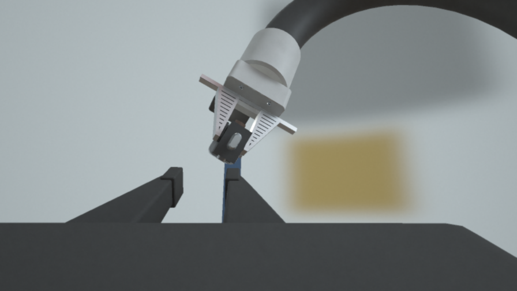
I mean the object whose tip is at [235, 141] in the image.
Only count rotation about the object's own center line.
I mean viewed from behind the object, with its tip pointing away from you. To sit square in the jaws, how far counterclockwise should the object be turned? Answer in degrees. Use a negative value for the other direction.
-3.1
